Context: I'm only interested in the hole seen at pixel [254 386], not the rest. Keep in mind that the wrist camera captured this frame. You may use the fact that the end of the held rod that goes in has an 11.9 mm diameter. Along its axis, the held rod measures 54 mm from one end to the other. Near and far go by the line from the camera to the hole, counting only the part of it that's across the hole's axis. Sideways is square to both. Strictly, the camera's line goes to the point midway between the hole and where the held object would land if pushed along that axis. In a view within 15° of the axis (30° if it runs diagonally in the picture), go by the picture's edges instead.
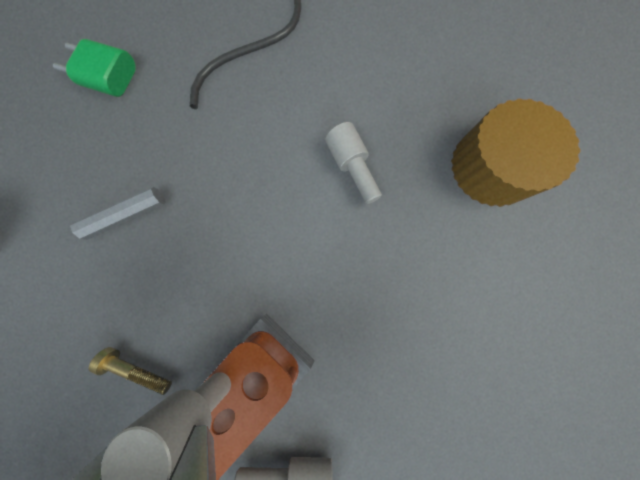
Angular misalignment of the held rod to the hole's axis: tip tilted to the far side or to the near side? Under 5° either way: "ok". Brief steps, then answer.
Tip at [220, 383]
50 mm back along its center line: [145, 457]
If it were straight, that would be at [142, 463]
The difference has a component of 5.9 px to the near side
At about 3.31 px/mm, that's 5.9 / 3.31 = 1.8 mm
Its tail end leans asin(1.8 / 50) = 2° that way, so its tip points to the far side
Answer: ok
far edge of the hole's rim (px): [246, 397]
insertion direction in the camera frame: [0.07, 0.10, 0.99]
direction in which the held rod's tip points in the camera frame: [0.06, 0.13, 0.99]
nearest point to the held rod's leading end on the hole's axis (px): [251, 391]
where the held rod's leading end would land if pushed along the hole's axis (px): [224, 379]
